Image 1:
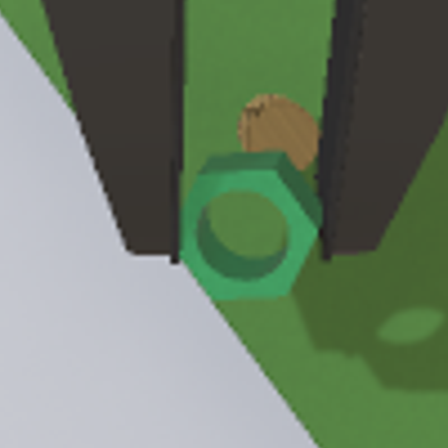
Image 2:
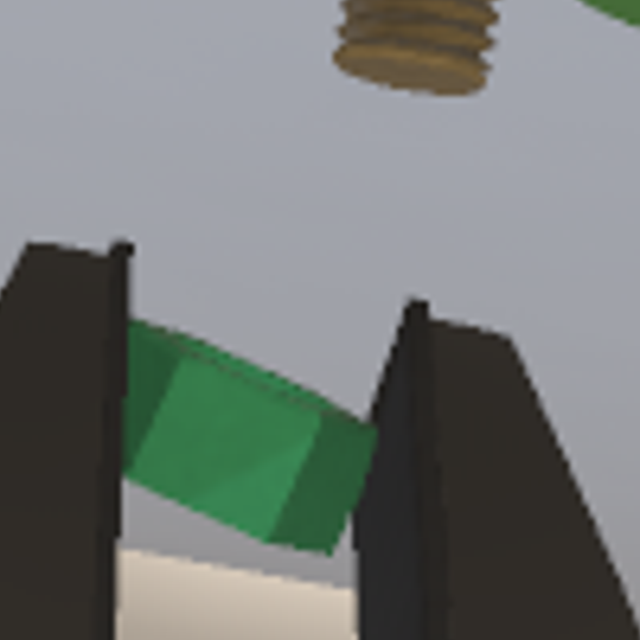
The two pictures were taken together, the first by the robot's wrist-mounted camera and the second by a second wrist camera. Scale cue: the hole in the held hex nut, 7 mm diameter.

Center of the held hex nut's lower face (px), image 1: (254, 213)
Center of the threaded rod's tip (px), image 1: (283, 139)
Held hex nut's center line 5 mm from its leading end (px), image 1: (242, 235)
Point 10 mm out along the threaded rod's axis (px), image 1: (294, 149)
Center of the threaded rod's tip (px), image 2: (408, 76)
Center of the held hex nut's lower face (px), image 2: (254, 373)
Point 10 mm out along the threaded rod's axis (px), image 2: (363, 342)
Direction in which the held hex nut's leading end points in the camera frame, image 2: [0.41, -0.91, -0.05]
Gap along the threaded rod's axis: 11 mm
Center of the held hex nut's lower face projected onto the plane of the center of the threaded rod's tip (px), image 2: (305, 80)
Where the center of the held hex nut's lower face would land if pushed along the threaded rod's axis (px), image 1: (245, 198)
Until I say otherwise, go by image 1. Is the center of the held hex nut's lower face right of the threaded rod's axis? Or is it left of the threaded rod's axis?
Left
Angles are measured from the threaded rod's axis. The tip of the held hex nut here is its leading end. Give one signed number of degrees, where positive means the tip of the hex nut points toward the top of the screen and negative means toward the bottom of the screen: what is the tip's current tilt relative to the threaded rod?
12.2
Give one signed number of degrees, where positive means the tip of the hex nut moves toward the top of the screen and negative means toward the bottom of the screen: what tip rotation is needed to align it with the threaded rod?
-12.2
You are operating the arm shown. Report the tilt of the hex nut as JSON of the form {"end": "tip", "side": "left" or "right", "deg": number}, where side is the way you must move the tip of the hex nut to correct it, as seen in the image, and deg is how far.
{"end": "tip", "side": "left", "deg": 12.7}
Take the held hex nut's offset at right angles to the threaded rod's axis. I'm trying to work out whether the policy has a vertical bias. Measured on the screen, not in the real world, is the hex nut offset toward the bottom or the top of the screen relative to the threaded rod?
Bottom
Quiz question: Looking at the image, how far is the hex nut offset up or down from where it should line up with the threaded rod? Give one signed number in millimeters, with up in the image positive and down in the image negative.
-5 mm
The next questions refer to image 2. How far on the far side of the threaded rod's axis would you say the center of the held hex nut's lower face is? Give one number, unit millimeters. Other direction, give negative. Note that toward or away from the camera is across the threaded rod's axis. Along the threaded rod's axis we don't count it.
4
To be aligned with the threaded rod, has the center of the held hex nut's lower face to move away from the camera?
No
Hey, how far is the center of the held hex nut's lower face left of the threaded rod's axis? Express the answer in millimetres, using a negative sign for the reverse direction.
4
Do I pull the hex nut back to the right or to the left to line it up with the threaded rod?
right
